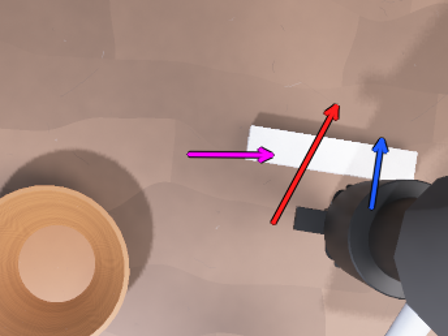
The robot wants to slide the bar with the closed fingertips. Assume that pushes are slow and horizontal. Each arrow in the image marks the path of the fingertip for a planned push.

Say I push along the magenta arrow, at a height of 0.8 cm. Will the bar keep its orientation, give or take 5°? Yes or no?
Yes

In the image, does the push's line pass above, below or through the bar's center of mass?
Through it

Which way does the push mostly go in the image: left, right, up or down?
right

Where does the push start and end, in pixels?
From (189, 154) to (270, 155)
